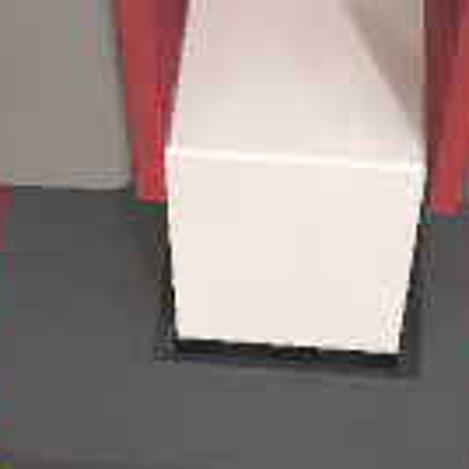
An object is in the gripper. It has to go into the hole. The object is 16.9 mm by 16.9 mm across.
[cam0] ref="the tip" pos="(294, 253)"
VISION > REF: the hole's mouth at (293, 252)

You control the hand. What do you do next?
It's lined up and straight, so guide it straight in.
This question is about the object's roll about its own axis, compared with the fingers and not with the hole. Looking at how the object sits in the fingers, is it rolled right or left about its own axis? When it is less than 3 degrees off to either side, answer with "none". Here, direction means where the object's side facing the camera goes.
none
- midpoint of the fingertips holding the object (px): (300, 102)
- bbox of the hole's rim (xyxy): [173, 155, 405, 359]
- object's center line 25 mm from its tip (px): (302, 61)
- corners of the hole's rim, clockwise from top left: (196, 155), (405, 169), (400, 359), (173, 343)
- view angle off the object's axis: 31 degrees
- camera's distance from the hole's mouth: 12.4 cm
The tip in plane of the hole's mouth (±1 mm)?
yes
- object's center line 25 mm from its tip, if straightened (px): (302, 63)
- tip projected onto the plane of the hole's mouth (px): (294, 254)
